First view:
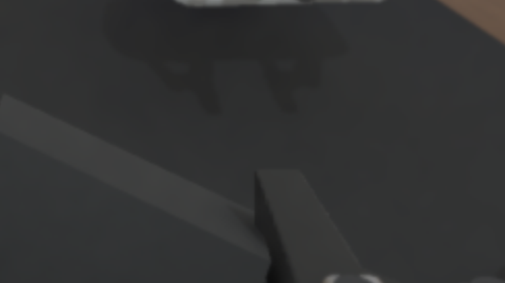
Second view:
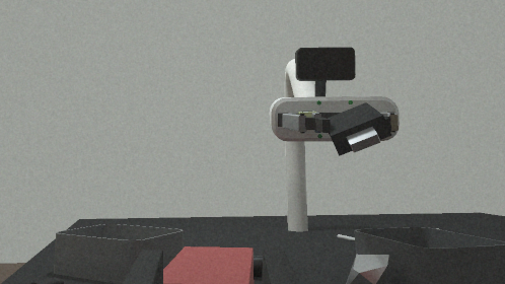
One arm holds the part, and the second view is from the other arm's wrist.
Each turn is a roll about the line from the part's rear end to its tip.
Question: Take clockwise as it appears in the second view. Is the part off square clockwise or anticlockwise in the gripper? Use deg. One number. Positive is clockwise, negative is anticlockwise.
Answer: -23
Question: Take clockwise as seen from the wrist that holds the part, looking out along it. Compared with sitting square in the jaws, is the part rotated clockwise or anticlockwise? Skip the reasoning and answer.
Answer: clockwise
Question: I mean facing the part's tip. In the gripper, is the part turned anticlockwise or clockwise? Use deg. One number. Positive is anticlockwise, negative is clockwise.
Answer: 23
